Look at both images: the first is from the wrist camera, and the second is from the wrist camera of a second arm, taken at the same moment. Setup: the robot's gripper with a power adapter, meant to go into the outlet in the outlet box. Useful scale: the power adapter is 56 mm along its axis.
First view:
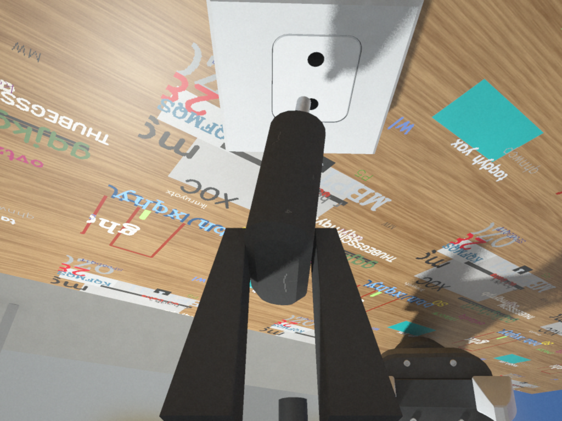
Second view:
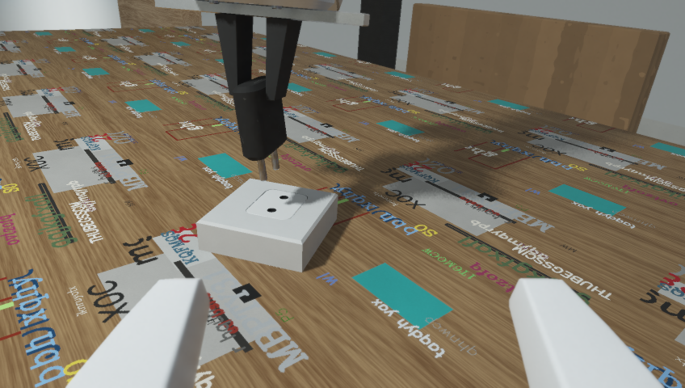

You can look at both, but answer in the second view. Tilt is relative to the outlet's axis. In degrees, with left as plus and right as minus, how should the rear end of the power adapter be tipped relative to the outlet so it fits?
-7°

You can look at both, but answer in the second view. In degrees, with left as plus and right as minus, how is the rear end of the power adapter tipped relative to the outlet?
+7°

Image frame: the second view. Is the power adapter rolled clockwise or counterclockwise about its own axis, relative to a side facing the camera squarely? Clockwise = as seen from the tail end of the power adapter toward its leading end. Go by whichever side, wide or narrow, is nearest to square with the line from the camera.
clockwise

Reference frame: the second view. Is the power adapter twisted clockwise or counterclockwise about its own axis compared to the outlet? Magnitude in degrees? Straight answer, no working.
1° counterclockwise

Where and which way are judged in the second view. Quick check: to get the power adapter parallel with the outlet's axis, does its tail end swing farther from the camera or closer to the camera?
closer

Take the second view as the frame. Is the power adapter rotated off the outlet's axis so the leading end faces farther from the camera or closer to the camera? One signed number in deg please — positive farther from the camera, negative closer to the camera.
-4

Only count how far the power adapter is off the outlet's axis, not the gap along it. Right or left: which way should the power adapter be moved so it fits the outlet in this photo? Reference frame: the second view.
right
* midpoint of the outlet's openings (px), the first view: [313, 83]
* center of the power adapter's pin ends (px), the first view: [302, 124]
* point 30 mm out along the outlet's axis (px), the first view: [317, 143]
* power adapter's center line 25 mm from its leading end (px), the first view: [293, 181]
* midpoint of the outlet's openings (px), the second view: [278, 203]
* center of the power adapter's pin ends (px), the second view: [270, 174]
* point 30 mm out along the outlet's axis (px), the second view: [277, 159]
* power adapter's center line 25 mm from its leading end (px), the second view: [264, 134]
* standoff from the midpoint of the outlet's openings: 19.7 mm
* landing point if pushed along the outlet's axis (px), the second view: [270, 203]
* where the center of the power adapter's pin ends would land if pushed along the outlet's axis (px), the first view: [301, 86]

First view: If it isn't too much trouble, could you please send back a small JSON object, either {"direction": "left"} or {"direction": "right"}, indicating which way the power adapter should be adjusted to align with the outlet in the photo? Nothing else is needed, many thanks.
{"direction": "right"}
